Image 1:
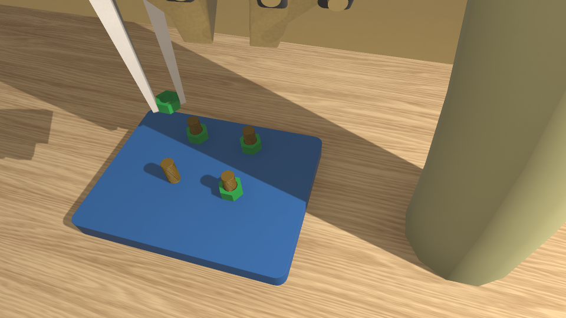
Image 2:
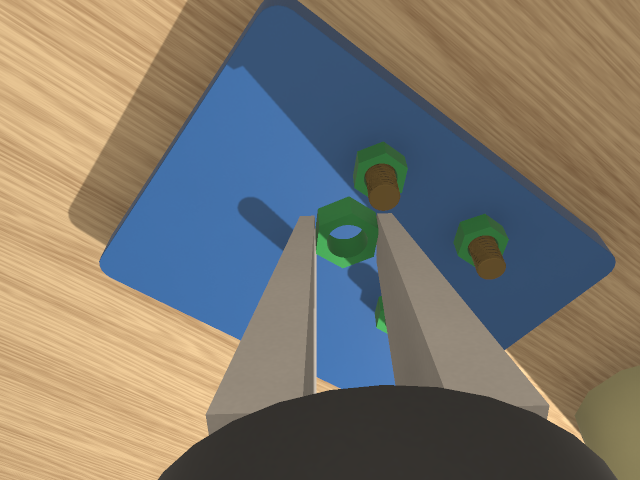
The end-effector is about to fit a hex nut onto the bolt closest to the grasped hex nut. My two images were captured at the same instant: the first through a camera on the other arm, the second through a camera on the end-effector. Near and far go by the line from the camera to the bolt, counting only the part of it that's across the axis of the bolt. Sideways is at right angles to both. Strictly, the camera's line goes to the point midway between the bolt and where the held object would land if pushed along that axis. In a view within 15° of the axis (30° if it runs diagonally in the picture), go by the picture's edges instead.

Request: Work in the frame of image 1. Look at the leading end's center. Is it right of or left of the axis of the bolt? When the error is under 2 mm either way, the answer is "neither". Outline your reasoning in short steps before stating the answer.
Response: Leading end at (169, 106), bolt at (192, 119)
Gap along the axis ≈ 17.4 mm
Pushed straight on, it lands at (176, 122)
Its miss has a component of 16.5 px left
Scale that way ≈ 1.27 px/mm
Offset = 16.5 / 1.27 = 13.0 mm
So: Left
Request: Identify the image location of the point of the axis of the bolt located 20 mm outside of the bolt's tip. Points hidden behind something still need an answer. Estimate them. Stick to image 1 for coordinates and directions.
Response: (186, 101)
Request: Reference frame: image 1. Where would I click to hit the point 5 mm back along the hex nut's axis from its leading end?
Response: (168, 101)
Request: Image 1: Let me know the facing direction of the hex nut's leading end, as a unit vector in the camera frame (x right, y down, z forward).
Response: [0.01, 0.63, 0.78]
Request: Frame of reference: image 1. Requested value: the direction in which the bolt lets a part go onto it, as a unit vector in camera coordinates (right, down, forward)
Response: [0.04, 0.62, 0.78]
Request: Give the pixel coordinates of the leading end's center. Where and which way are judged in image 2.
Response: (344, 223)
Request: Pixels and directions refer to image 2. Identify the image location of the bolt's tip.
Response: (384, 198)
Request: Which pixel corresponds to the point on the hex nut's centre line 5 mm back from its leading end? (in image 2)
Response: (346, 234)
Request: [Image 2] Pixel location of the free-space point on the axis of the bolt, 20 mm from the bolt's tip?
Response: (391, 236)
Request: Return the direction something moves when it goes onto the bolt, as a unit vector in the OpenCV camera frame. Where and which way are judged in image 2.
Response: [-0.01, -0.60, 0.80]
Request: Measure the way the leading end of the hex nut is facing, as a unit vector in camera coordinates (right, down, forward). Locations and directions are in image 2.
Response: [-0.05, -0.60, 0.80]
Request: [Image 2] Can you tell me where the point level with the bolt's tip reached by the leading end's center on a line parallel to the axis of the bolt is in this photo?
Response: (342, 191)
